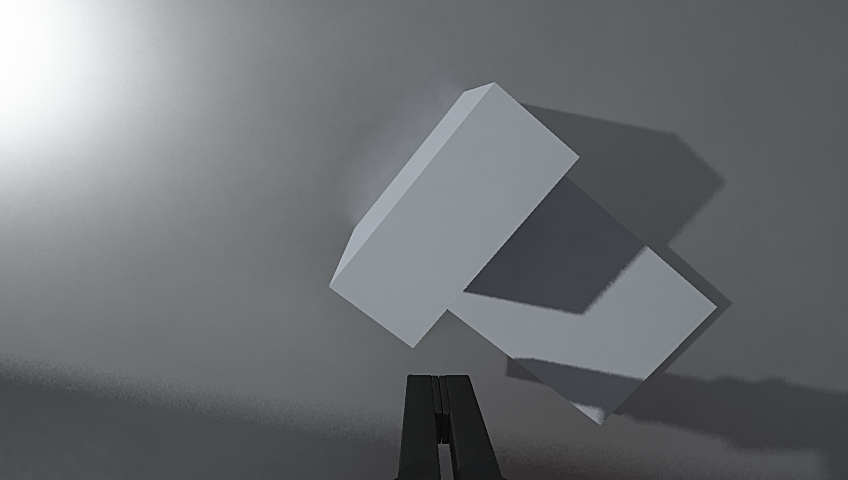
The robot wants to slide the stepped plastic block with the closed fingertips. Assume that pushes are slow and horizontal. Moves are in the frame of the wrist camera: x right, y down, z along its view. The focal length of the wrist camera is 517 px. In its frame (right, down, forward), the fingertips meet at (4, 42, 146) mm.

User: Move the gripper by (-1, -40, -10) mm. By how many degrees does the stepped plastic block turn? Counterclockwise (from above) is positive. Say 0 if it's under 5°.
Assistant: -20

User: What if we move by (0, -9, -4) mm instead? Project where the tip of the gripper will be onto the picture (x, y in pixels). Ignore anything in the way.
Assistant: (438, 361)
